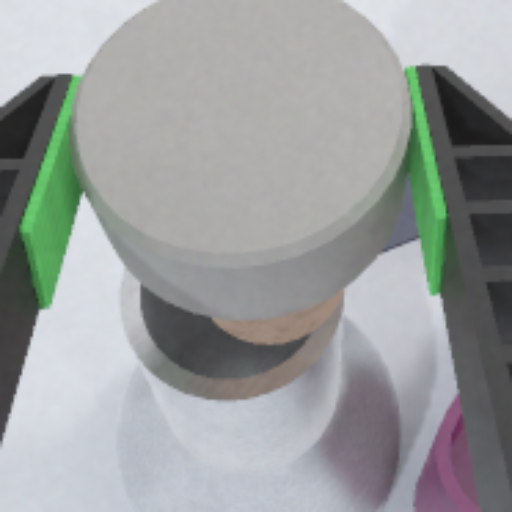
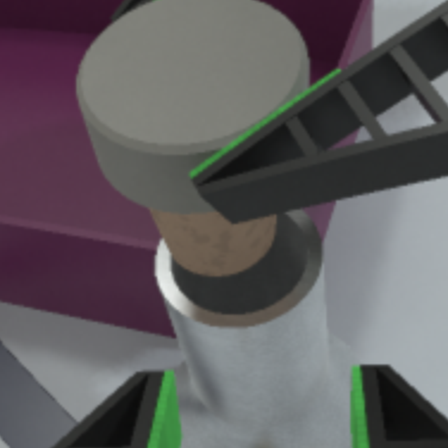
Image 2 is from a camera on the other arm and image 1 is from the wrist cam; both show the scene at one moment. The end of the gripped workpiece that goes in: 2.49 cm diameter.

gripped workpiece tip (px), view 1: (272, 270)
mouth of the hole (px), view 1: (233, 287)
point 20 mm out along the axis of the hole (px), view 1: (221, 225)
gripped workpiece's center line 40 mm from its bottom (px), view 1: (243, 121)
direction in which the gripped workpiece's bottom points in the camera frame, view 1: [0.02, 0.56, 0.83]
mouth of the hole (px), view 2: (238, 255)
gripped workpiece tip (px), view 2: (219, 228)
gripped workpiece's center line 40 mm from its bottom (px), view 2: (192, 78)
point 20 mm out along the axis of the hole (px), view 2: (226, 187)
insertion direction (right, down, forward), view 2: [0.00, 0.46, 0.89]
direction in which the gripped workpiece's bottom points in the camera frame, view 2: [-0.02, 0.43, 0.90]
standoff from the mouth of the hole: 2.5 mm
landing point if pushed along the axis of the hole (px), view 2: (221, 236)
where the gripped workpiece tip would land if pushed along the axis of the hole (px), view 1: (272, 277)

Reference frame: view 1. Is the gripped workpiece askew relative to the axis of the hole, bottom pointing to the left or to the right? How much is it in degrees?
right, 2 deg

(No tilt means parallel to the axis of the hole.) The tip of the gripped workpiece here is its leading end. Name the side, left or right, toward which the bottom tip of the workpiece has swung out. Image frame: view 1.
right
